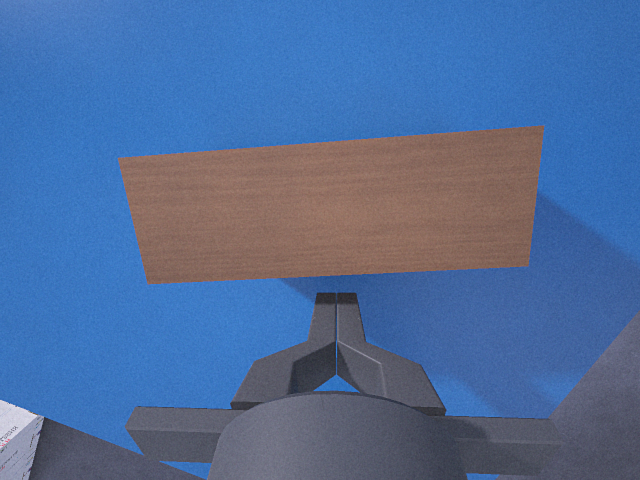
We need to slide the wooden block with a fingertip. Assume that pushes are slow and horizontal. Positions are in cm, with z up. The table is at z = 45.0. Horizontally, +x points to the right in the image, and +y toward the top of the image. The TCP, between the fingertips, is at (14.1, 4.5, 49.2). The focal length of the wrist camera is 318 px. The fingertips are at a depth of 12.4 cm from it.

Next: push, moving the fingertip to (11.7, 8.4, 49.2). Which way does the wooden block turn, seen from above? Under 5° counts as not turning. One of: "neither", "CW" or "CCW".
CW
